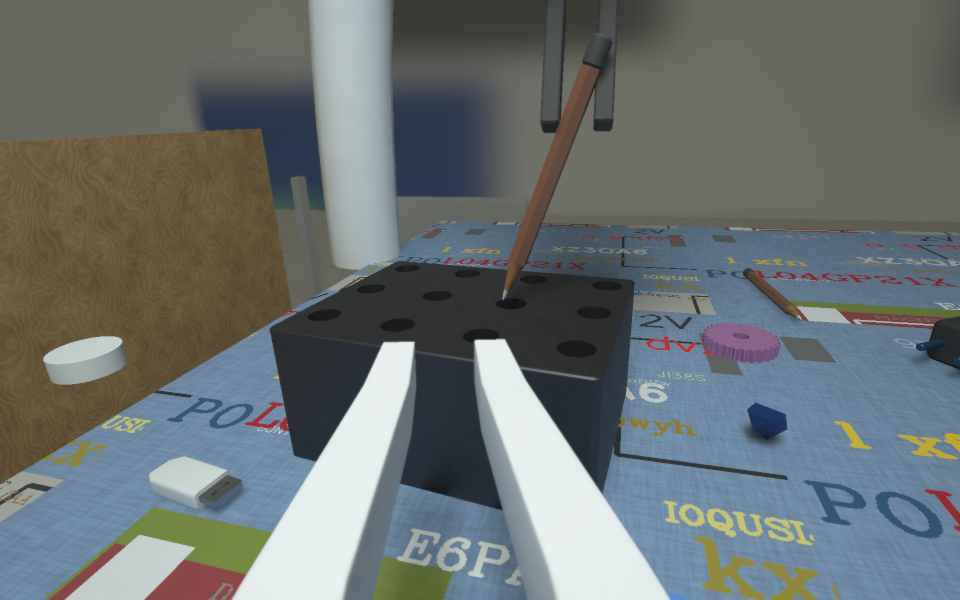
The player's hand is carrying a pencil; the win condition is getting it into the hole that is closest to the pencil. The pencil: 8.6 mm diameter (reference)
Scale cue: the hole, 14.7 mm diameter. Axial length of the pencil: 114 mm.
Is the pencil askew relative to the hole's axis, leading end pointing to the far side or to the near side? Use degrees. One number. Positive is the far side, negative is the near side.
2

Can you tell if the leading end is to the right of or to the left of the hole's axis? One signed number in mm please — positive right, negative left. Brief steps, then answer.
Leading end at [503, 299], hole at [511, 303]
Gap along the axis ≈ 2.3 mm
Pushed straight in, it lands at [503, 303]
Its miss has a component of 7.9 px left
Scale that way ≈ 2.16 px/mm
Offset = 7.9 / 2.16 = 3.7 mm
=> -3.7

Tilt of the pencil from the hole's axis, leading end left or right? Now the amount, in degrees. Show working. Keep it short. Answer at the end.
Leading end at [503, 299]
50 mm back along its center line: [542, 196]
If it were straight, that would be at [501, 189]
The difference has a component of 40.8 px right
At about 2.36 px/mm, that's 40.8 / 2.36 = 17.3 mm
Its tail end leans asin(17.3 / 50) = 20° that way, so its leading end points left
=> left, 20°

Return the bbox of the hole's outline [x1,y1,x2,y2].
[495, 298, 526, 309]

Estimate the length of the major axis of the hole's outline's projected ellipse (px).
32 px

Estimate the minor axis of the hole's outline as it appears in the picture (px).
11 px

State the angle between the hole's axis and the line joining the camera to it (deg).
69°
